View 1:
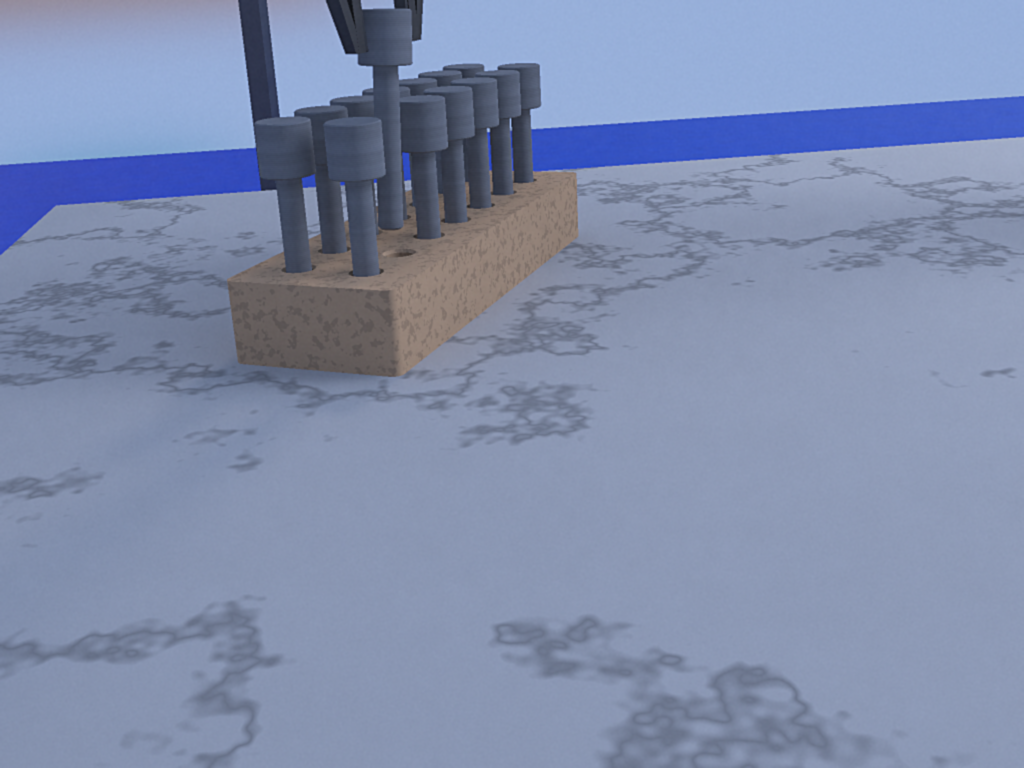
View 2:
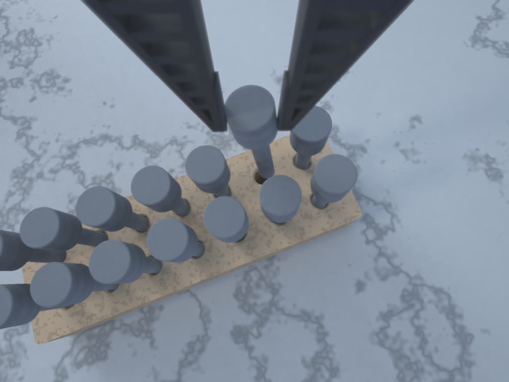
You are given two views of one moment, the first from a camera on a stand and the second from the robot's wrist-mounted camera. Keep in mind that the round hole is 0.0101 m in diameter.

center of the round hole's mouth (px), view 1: (399, 252)
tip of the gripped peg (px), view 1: (390, 228)
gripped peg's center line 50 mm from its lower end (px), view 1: (386, 85)
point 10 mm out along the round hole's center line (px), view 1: (397, 225)
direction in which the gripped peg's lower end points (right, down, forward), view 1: [0.00, 0.95, 0.31]
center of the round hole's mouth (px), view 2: (262, 176)
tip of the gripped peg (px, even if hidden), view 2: (267, 171)
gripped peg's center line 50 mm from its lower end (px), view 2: (257, 136)
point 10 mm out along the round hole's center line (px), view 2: (262, 171)
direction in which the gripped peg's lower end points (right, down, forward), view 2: [0.12, 0.25, 0.96]
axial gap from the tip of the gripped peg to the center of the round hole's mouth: 10 mm
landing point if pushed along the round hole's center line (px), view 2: (267, 176)
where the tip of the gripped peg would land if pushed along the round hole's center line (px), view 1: (393, 254)
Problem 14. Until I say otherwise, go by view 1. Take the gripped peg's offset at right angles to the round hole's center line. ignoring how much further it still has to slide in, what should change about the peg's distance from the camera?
make it farther
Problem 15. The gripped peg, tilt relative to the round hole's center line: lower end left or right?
left
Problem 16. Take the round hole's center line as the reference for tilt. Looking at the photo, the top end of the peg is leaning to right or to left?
right
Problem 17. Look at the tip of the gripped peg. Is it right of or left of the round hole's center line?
left
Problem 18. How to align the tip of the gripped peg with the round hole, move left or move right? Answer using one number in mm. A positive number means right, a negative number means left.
+2
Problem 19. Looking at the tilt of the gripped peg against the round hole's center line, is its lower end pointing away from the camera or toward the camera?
toward
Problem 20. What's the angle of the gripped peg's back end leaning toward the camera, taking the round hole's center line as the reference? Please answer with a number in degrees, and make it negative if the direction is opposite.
-2.4
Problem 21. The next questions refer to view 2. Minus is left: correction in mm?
-3 mm
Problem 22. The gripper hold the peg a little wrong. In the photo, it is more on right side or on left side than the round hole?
Right side
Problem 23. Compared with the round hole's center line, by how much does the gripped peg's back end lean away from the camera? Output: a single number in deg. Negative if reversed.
+0.4
